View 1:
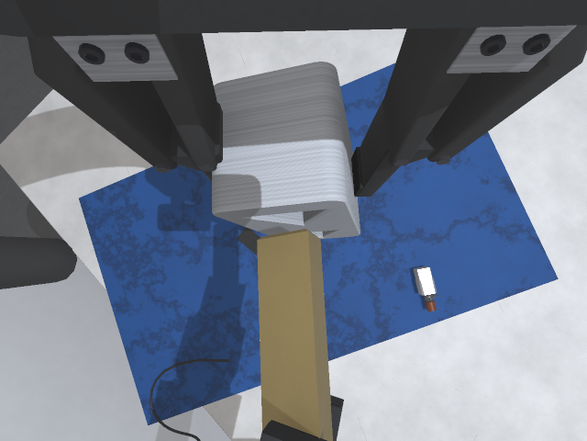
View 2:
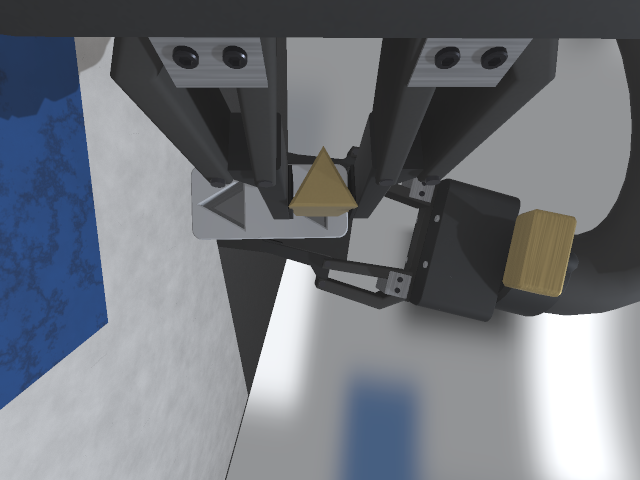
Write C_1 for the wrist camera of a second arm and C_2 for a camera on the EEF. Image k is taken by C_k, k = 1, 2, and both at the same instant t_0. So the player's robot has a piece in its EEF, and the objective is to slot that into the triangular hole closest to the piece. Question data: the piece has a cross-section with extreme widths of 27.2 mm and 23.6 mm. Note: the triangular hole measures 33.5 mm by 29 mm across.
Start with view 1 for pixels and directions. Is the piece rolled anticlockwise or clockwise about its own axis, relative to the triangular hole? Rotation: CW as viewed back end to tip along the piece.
anticlockwise
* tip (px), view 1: [295, 234]
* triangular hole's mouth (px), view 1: [293, 218]
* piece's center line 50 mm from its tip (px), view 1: [301, 371]
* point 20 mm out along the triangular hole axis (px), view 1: [295, 268]
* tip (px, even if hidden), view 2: [317, 204]
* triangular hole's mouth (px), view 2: [311, 203]
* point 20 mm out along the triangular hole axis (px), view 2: [312, 200]
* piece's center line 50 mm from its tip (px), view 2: [319, 196]
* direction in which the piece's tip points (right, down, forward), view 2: [-0.03, -0.03, 1.00]
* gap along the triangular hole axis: 7.0 mm
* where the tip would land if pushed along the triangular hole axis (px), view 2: [317, 205]
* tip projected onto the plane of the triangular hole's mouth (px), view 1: [294, 216]
